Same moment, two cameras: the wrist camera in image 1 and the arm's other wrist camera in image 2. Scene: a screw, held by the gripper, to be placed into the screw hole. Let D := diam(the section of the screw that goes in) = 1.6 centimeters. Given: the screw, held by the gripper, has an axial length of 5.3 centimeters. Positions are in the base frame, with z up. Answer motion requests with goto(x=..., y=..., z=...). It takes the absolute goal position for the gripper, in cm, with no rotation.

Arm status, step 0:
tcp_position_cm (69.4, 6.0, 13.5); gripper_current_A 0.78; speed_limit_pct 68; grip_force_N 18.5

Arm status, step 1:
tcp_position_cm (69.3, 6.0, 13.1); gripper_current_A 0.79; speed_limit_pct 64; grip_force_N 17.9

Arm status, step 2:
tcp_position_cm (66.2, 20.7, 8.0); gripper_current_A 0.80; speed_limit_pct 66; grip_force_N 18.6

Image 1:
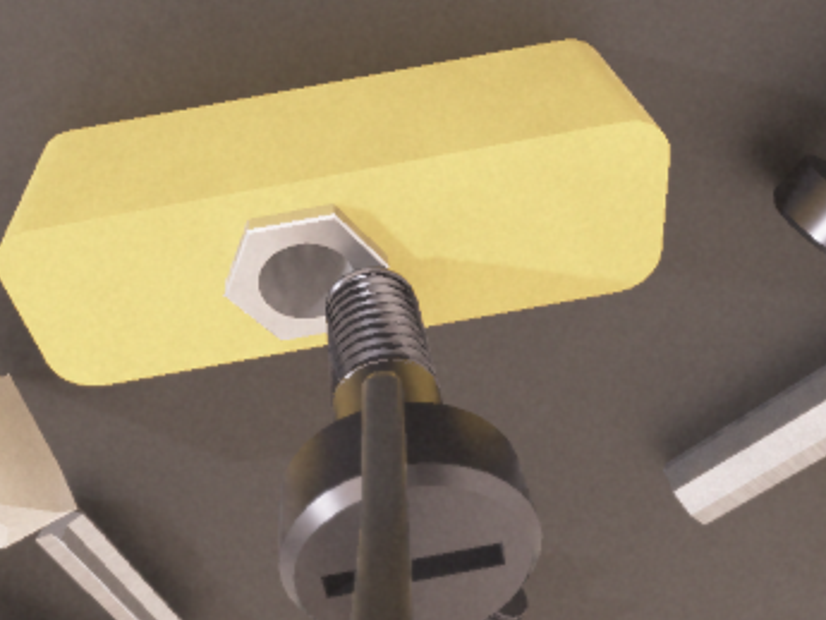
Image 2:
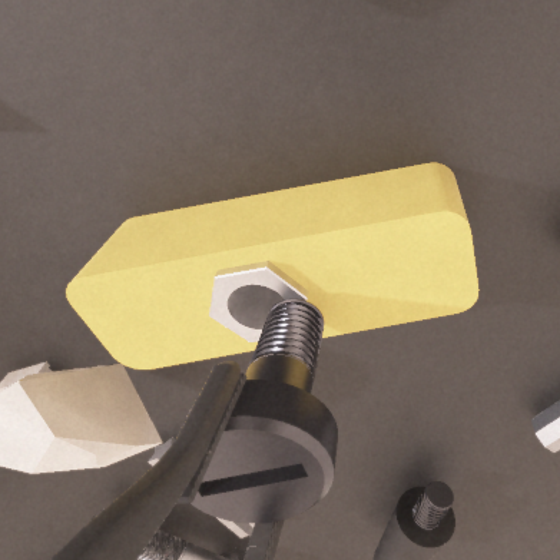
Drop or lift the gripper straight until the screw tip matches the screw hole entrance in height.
goto(x=66.2, y=20.7, z=7.7)

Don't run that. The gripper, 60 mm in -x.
goto(x=60.2, y=20.7, z=8.0)
